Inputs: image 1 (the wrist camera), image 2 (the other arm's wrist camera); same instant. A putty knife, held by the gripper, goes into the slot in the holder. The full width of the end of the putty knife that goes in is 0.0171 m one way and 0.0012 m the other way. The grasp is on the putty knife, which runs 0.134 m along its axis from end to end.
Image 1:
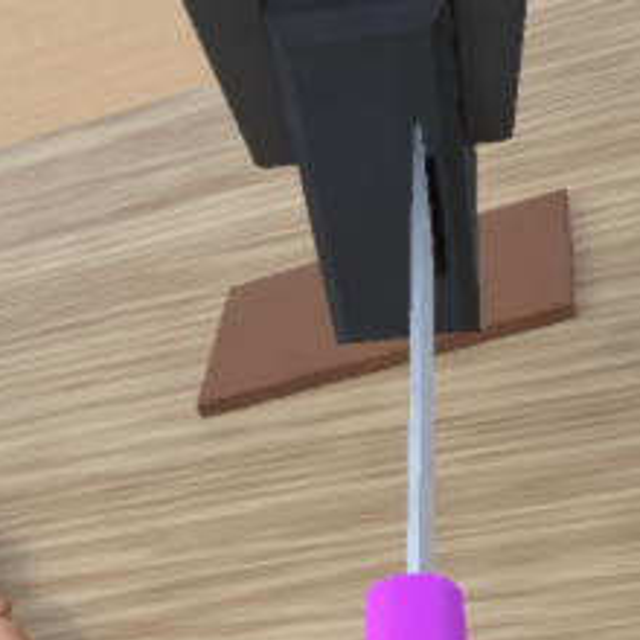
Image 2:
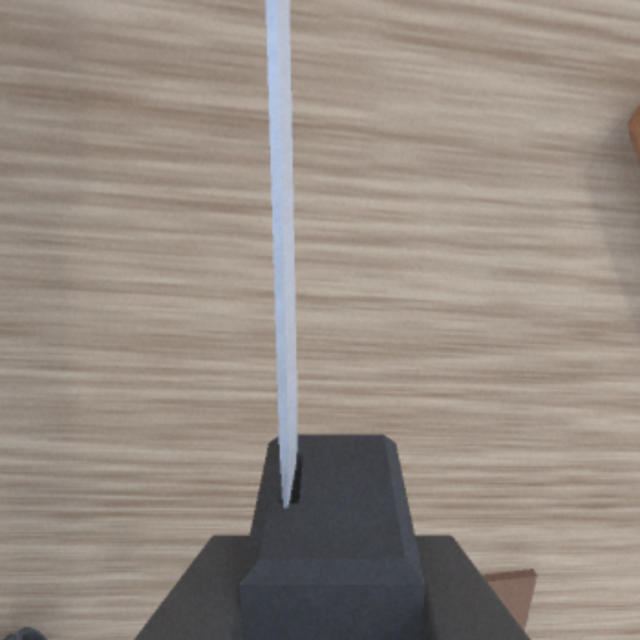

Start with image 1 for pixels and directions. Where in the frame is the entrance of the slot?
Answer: (431, 220)

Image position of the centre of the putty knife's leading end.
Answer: (424, 184)

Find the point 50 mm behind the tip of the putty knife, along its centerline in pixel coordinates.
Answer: (422, 469)

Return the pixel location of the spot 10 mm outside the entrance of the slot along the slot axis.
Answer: (431, 270)

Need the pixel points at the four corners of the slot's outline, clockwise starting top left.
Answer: (412, 158), (435, 155), (449, 277), (429, 279)

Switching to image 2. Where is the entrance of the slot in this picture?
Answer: (291, 477)

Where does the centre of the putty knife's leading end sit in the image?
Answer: (290, 482)

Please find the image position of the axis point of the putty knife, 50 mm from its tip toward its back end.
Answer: (280, 73)

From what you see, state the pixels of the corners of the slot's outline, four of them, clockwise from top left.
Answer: (284, 454), (303, 454), (299, 503), (277, 503)

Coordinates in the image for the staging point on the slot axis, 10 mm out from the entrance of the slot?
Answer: (289, 412)

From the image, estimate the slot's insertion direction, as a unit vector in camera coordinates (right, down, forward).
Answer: [0.00, 0.90, 0.44]

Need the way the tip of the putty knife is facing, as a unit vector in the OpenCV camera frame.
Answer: [0.00, 0.90, 0.44]

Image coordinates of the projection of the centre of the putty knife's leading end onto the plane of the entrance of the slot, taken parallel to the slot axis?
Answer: (290, 496)

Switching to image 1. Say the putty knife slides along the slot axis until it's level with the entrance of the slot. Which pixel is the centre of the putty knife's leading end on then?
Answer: (424, 174)

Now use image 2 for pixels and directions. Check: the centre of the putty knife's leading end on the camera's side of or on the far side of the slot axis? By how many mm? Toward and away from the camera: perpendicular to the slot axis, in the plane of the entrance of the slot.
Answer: Camera's side, 7.0 mm

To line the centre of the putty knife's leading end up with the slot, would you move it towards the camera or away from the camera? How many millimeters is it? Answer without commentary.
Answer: Away, 7.0 mm

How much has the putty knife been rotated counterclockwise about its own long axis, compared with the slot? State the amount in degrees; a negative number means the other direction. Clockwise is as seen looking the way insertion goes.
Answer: -2

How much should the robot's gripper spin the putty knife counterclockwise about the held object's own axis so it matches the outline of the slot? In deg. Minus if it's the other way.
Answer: 2

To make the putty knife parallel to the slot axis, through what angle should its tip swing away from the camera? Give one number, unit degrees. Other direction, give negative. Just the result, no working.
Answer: 0

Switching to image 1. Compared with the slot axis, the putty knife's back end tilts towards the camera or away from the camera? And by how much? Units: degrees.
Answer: 0 deg
